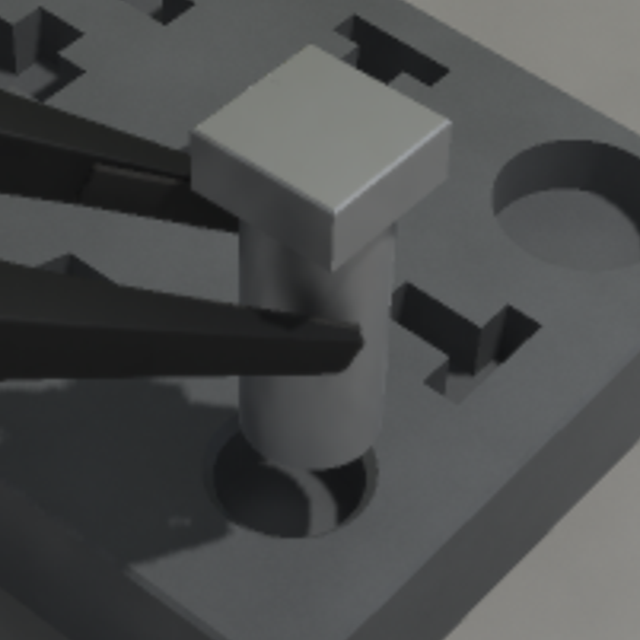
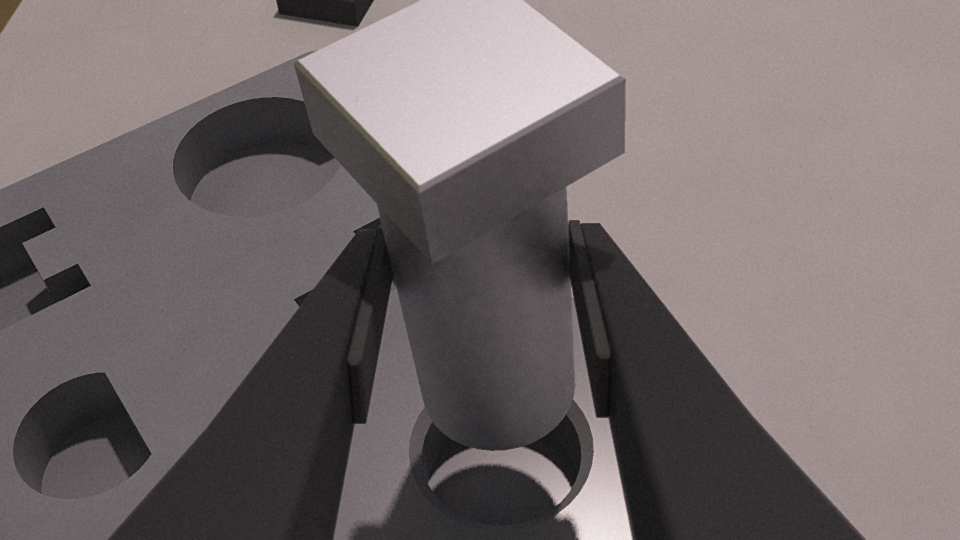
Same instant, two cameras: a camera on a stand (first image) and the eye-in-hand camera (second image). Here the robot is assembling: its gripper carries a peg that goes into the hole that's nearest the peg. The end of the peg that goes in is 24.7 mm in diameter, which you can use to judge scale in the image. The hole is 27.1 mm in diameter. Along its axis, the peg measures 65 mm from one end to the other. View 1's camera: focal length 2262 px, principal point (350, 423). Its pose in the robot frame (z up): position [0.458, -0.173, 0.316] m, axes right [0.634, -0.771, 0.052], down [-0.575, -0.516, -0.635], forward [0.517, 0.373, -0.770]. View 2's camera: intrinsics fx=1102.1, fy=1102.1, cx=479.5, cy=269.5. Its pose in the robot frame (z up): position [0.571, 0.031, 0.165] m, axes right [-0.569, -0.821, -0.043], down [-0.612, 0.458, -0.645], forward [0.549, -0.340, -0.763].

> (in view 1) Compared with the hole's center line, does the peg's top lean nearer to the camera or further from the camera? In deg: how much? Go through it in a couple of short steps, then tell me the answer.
If it were straight, the peg would be seen about 40° from end-on
It's seen about 42° from end-on
Its top leans 42 - 40 = 2° further from the camera, so its tip points nearer to the camera
Final answer: further, 2 deg
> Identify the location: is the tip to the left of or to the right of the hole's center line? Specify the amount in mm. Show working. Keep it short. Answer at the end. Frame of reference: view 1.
Tip at (310, 415), hole at (290, 469)
Gap along the axis ≈ 13.9 mm
Pushed straight in, it lands at (307, 466)
Its miss has a component of 17.4 px to the right
Scale that way ≈ 5.7 px/mm
Offset = 17.4 / 5.7 = 3.1 mm
Final answer: right, 3.1 mm
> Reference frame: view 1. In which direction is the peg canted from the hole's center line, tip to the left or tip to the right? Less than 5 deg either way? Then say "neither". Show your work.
Tip at (310, 415)
50 mm back along its center line: (318, 197)
If it were straight, that would be at (323, 208)
The difference has a component of 5.1 px to the left
At about 6.48 px/mm, that's 5.1 / 6.48 = 0.8 mm
Its top leans asin(0.8 / 50) = 1° that way, so its tip points to the right
Final answer: neither
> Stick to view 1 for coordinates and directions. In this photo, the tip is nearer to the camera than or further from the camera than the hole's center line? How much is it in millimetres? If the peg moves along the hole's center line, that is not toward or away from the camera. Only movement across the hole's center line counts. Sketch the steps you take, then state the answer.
View 1: tip at (310, 415), hole at (290, 469)
View 2: tip at (498, 383), hole at (501, 446)
Let g be the gap along the axis, d the offset away from view 1's camera, and s the offset to the right in view 1
s ≈ 3.0 mm
In view 1 it looks 9.4 mm out along the axis: 0.62 g + 0.78 d = 9.4
In view 2 it looks 0.1 mm across the axis (right is positive): -0.94 d + 0.33 s = 0.1
Solving: g = 14.0 mm, d = 0.9 mm
Final answer: further, 0.9 mm
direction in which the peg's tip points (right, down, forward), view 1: [-0.04, 0.67, 0.74]
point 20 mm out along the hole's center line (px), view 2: (497, 378)
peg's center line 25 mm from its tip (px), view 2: (484, 285)
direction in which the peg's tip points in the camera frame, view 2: [0.09, 0.64, 0.76]
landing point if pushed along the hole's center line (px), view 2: (500, 430)
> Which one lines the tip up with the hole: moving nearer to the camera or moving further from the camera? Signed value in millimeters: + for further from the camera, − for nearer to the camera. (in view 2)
-3.2
